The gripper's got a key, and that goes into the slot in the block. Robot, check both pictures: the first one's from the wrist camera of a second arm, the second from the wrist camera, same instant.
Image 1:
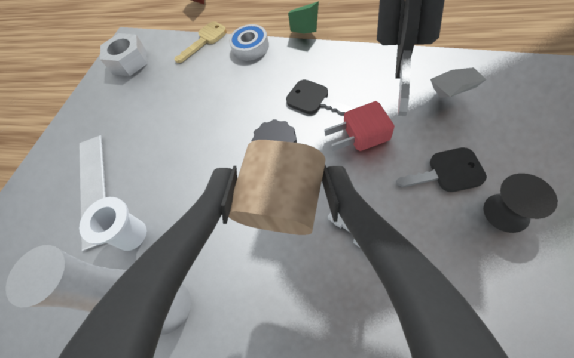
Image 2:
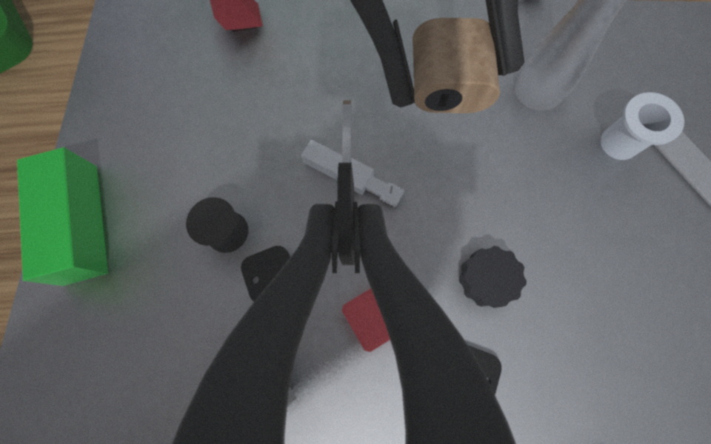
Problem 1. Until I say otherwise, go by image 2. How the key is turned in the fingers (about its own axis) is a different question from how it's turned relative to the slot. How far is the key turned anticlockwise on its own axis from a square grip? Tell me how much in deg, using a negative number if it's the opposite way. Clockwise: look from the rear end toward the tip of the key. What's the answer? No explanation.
3
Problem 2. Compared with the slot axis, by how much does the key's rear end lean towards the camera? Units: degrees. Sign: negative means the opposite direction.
-2
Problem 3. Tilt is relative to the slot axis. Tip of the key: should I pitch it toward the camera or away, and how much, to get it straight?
Away, 2°
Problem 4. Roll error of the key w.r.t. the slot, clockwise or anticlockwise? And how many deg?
2 degrees anticlockwise
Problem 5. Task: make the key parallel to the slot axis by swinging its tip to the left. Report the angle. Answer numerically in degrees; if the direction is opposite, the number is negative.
-1
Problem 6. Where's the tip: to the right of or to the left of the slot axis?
Left
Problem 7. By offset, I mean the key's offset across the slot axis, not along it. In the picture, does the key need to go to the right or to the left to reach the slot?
It needs to go to the right.
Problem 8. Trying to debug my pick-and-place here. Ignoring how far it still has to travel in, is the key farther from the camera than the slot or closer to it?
Closer
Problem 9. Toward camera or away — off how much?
17.8 mm toward the camera.
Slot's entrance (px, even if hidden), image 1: x=298, y=155
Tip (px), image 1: x=402, y=113
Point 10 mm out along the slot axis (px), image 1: x=303, y=132
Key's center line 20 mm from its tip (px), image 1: x=405, y=66
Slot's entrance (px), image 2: x=443, y=100
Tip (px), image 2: x=347, y=102
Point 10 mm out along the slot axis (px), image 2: x=445, y=125
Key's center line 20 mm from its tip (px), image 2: x=347, y=161
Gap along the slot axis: 10.8 mm
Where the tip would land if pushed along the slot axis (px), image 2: x=348, y=72
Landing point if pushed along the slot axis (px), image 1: x=400, y=143
